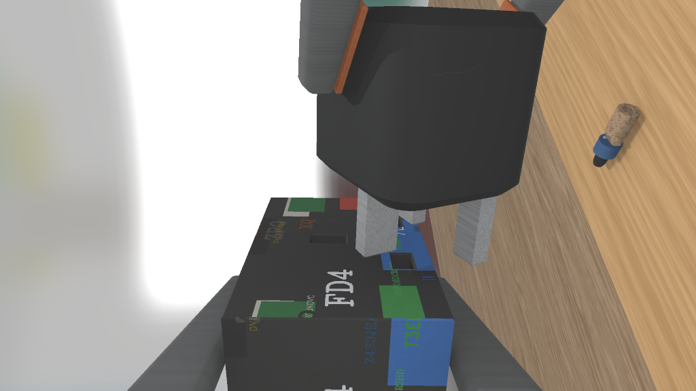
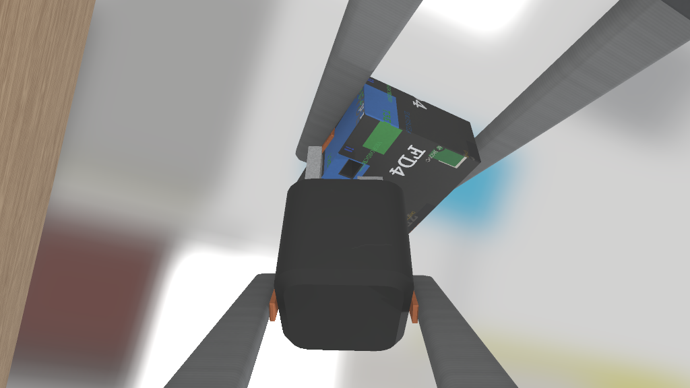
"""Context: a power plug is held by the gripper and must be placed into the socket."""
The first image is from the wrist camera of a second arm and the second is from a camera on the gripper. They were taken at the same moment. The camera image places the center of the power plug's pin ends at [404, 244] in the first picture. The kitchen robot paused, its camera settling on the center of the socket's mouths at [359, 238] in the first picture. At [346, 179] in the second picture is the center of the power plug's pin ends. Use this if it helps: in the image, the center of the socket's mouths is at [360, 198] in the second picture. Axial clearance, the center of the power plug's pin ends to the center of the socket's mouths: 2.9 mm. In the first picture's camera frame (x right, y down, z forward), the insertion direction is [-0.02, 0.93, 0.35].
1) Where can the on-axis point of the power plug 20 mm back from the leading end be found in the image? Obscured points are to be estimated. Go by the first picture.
[411, 160]
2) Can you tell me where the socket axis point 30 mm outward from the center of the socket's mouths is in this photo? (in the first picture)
[362, 118]
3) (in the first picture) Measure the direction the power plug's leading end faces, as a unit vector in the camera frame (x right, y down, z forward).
[-0.03, 0.93, 0.36]
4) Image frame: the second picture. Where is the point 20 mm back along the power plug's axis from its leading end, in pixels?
[345, 227]
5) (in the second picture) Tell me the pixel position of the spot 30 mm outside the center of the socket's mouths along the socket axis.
[361, 272]
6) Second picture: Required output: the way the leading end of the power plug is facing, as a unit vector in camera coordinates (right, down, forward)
[0.02, -0.72, 0.69]
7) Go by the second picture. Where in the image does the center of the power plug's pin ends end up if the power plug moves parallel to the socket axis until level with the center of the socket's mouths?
[346, 173]
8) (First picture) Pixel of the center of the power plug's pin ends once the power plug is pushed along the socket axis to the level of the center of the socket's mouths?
[403, 256]
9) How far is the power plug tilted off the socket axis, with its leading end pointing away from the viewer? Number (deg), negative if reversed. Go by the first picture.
1
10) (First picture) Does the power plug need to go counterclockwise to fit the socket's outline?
No
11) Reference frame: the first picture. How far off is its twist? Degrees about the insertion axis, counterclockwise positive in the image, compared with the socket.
+26
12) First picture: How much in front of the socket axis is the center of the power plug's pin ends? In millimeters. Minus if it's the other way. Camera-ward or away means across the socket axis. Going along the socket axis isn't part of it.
7.8
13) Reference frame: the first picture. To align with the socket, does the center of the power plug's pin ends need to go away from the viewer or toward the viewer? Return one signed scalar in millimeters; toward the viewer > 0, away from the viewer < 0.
-7.8
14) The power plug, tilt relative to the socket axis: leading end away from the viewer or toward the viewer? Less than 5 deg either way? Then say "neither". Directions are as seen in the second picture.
neither
